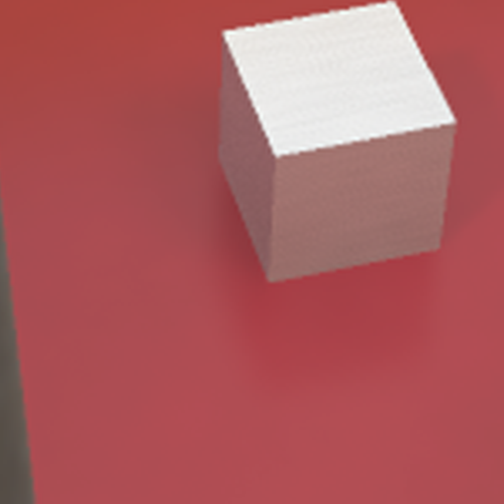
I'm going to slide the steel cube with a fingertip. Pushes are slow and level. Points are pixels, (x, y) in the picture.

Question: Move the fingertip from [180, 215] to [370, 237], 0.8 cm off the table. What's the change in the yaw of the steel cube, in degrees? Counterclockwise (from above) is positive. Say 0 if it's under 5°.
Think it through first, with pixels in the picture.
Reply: In the picture, it goes mostly right.
The center of mass is at [331, 141]. Projected to the push's height, it's at [328, 184].
The push's line passes below the center of mass.
Pushing right, below the center of mass, turns it counterclockwise.
Answer: 42
